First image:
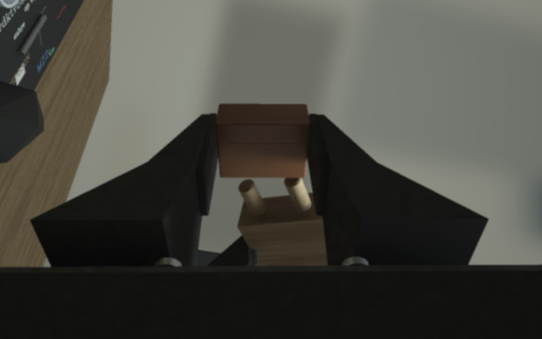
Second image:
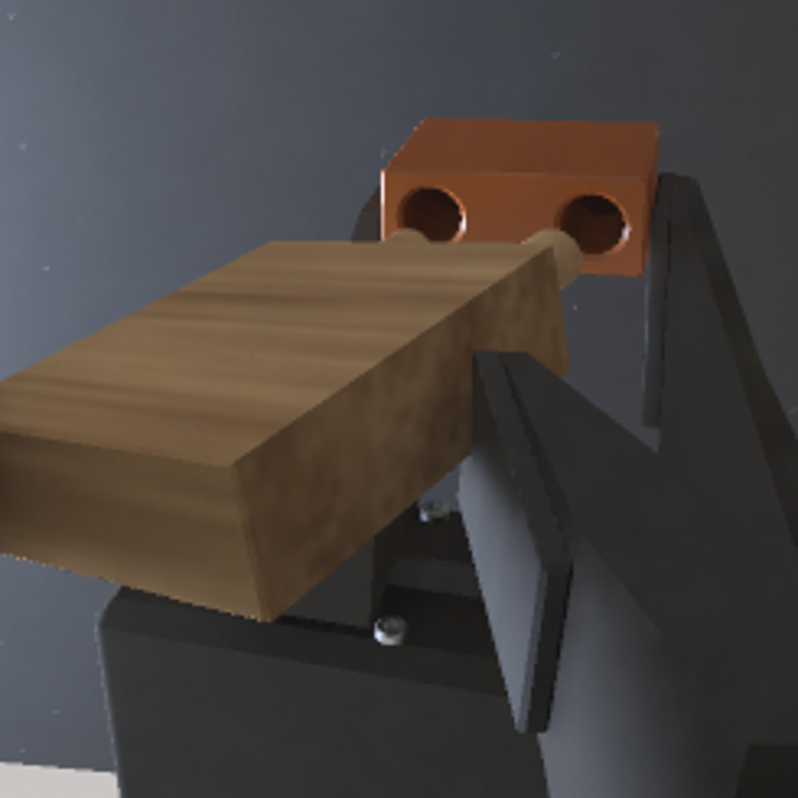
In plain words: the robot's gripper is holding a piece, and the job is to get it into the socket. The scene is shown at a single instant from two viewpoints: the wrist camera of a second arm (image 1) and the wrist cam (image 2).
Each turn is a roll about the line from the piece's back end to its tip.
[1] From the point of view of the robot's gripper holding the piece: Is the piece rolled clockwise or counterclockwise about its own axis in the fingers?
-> Counterclockwise

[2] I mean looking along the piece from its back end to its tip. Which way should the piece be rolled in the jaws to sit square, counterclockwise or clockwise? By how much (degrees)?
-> 14.4 degrees clockwise
